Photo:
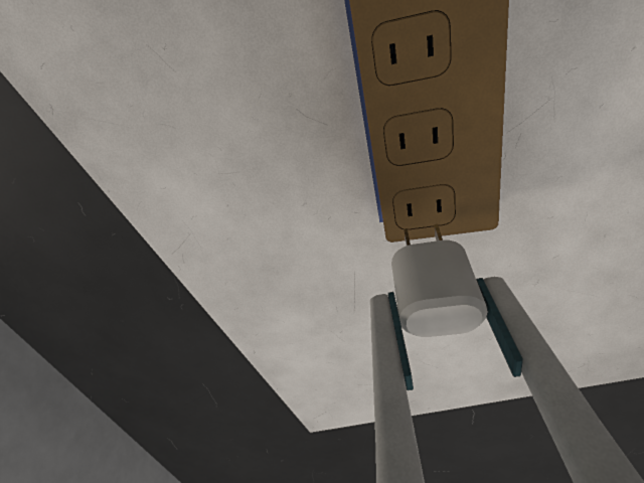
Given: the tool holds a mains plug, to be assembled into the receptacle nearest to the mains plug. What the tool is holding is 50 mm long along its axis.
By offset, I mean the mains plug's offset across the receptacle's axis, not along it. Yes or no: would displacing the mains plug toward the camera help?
Yes
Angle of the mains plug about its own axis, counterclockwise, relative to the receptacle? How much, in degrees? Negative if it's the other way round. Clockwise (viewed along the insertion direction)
0.0
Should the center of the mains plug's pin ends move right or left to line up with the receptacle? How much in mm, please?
4 mm right
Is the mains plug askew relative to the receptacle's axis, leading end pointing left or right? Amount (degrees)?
1.3° left
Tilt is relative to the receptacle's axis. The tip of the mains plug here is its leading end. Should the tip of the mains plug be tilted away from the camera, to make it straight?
Yes
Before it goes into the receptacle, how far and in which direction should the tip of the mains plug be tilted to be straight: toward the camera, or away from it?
1.6° away from the camera
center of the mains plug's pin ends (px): (421, 231)
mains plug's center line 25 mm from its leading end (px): (430, 270)
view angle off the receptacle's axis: 32.7°
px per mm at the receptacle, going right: 2.3
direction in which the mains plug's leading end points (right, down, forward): [0.05, -0.61, 0.79]
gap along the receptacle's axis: 10 mm
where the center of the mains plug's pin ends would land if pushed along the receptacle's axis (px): (418, 218)
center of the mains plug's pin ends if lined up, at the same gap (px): (427, 221)
